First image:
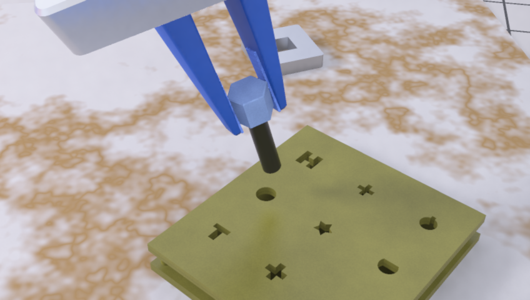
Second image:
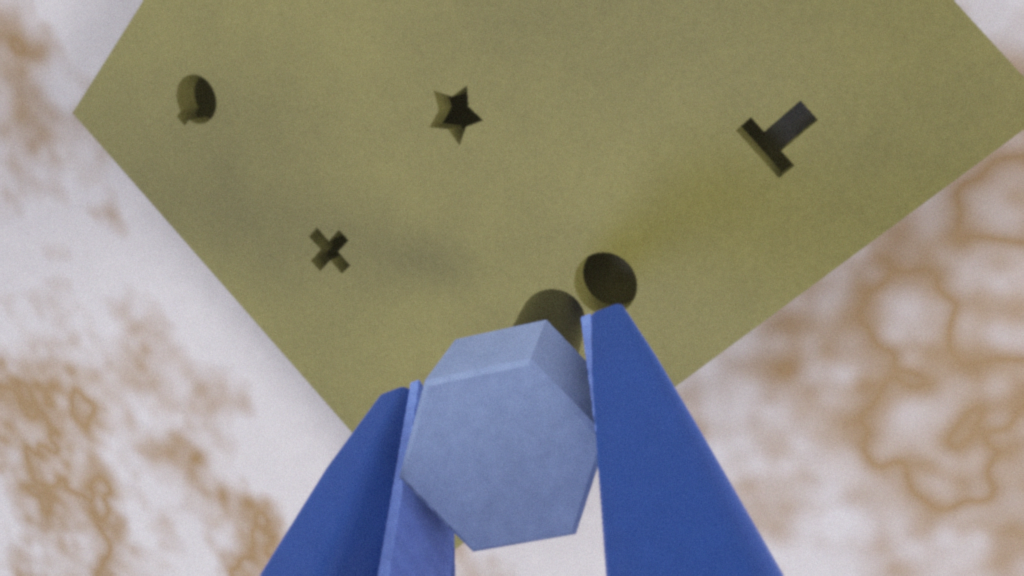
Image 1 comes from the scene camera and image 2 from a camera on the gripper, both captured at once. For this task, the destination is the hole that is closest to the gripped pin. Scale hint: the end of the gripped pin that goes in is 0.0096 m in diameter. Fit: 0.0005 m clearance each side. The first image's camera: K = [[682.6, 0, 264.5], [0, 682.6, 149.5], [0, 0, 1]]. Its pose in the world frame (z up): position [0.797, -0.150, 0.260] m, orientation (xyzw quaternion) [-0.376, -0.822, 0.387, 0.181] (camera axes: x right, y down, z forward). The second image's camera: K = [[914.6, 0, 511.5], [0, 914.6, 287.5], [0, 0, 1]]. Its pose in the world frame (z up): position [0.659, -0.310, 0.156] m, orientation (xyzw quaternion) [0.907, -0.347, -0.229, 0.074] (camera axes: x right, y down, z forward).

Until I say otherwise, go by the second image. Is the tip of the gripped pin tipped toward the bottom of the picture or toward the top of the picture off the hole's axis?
down
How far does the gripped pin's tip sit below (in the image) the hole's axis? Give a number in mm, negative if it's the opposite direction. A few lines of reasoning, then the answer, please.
Tip at (553, 319), hole at (605, 283)
Gap along the axis ≈ 17.4 mm
Pushed straight in, it lands at (587, 285)
Its miss has a component of 3.6 px toward the bottom of the picture
Scale that way ≈ 5.83 px/mm
Offset = 3.6 / 5.83 = 0.6 mm
So: 0.6
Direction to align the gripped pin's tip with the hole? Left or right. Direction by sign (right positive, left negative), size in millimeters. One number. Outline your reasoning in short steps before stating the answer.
Tip at (553, 319), hole at (605, 283)
Gap along the axis ≈ 17.4 mm
Pushed straight in, it lands at (587, 285)
Its miss has a component of 17.8 px left
Scale that way ≈ 5.94 px/mm
Offset = 17.8 / 5.94 = 3.0 mm
So: 3.0
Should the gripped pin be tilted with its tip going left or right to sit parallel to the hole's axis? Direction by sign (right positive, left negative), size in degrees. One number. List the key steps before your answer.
Tip at (553, 319)
50 mm back along its center line: (505, 445)
If it were straight, that would be at (388, 483)
The difference has a component of 112.6 px right
At about 9.59 px/mm, that's 112.6 / 9.59 = 11.7 mm
Its rear end leans asin(11.7 / 50) = 14° that way, so its tip points left
So: 14
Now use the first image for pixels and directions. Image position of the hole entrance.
(266, 194)
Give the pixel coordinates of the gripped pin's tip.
(272, 167)
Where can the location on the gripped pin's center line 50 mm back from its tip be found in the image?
(248, 95)
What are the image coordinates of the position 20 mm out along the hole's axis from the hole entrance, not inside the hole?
(266, 164)
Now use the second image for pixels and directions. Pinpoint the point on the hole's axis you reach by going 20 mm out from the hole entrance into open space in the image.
(567, 323)
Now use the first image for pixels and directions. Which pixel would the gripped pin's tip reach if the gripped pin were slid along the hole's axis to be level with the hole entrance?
(271, 193)
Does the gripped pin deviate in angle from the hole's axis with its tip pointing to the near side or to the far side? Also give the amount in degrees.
far side, 8°
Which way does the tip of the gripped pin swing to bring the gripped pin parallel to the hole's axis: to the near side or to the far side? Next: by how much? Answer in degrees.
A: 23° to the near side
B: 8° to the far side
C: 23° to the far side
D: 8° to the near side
D
